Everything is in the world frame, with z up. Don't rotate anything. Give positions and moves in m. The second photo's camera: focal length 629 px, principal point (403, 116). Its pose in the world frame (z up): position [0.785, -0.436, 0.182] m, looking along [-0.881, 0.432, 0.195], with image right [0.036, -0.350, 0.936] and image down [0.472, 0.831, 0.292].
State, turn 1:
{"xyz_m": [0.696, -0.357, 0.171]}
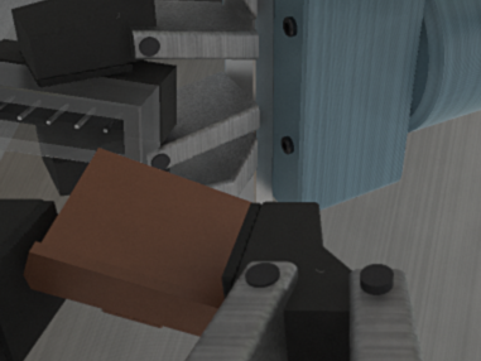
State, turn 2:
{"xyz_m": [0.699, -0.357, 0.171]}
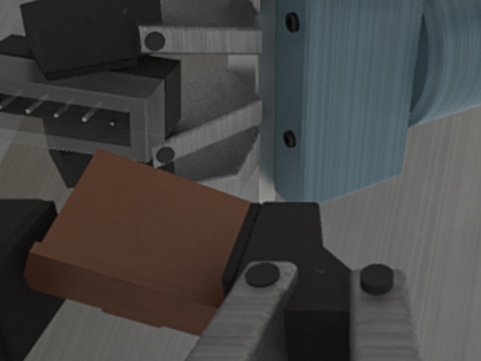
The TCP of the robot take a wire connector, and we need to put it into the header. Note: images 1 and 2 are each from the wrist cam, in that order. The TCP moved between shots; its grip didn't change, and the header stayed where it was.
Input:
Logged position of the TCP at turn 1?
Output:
[0.696, -0.357, 0.171]
